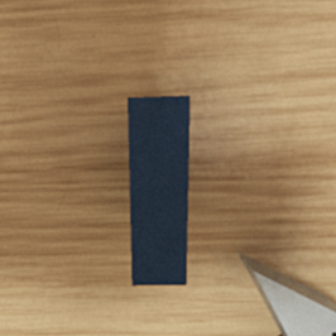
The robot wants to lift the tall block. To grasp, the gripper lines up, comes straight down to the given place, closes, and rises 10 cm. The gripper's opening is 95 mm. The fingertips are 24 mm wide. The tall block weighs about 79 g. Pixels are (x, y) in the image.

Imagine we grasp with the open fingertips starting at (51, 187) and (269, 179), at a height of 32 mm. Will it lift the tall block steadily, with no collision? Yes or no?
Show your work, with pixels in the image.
Way in: clear.
The fingers overlap it by 51 mm from their tips.
Width at the pads: 17 mm
Once gripped, the pads press on it head-on.
Weight: about 79 g
Center of mass: (153, 180), 3 mm horizontally from the middle of where it's gripped
The pads can hold that.
Answer: Yes
